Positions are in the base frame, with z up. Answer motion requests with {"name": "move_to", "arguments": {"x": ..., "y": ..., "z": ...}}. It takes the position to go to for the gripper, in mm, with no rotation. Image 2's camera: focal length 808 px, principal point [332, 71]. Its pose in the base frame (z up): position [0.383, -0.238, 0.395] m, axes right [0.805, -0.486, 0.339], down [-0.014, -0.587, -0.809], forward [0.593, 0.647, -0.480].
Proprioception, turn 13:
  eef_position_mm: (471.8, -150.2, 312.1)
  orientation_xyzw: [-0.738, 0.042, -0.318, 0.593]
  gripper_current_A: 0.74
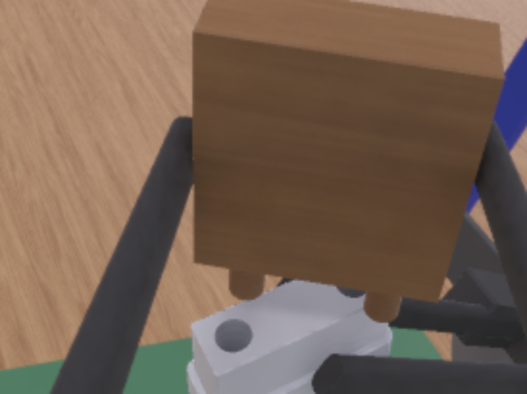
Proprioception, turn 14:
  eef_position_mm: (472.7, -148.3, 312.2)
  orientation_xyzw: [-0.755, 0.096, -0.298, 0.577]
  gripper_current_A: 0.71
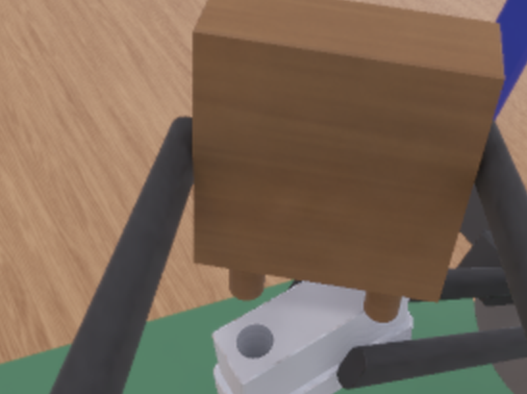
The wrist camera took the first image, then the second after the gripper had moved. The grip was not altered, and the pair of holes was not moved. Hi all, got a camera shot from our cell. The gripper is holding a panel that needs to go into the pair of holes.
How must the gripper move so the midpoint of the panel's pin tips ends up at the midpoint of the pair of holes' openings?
{"name": "move_to", "arguments": {"x": 474.1, "y": -148.2, "z": 308.9}}
